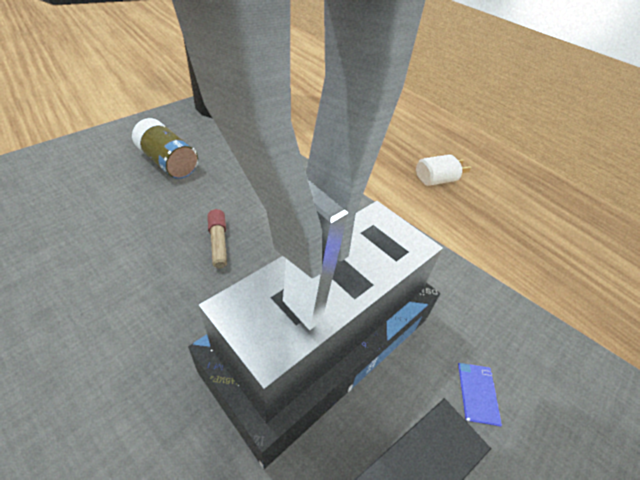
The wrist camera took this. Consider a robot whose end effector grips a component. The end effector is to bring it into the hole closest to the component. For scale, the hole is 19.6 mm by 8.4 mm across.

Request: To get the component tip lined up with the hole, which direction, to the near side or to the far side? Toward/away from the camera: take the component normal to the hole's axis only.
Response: Far side
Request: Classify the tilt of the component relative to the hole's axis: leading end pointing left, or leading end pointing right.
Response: Left
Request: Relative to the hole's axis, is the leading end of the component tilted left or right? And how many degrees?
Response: Left, 2 degrees
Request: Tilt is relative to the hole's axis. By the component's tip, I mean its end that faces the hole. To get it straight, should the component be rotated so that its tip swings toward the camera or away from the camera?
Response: Toward the camera
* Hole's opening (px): (289, 306)
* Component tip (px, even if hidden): (302, 311)
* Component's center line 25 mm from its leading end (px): (307, 279)
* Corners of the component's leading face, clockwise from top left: (285, 302), (295, 295), (319, 321), (309, 328)
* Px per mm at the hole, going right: 2.1
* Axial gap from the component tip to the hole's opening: 5.0 mm
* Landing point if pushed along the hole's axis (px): (301, 317)
